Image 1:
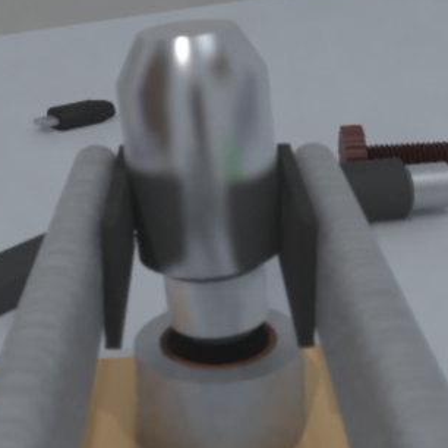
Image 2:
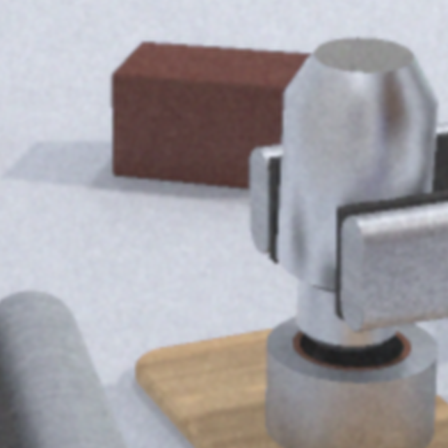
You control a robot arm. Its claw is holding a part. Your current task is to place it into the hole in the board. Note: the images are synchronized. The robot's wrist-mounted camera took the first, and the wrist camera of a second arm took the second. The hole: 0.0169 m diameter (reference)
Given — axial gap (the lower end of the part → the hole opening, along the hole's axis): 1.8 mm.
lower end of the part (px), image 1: (220, 326)
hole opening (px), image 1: (218, 339)
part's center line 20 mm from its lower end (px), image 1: (207, 210)
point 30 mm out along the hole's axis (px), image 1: (209, 161)
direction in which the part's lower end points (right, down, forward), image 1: [0.11, 0.96, 0.24]
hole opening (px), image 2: (351, 344)
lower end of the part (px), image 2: (346, 334)
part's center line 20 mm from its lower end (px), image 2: (353, 224)
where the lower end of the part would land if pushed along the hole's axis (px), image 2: (345, 344)
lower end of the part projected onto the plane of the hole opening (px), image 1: (221, 336)
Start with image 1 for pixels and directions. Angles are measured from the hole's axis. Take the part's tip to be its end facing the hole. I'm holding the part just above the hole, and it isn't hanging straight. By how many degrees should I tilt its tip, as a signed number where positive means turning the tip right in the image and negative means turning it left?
-3°
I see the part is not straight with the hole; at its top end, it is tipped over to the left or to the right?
It is tipped to the left.
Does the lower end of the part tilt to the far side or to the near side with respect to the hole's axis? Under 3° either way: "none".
none
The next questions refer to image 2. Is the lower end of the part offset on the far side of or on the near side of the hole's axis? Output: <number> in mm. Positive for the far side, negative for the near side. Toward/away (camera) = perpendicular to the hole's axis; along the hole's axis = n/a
0
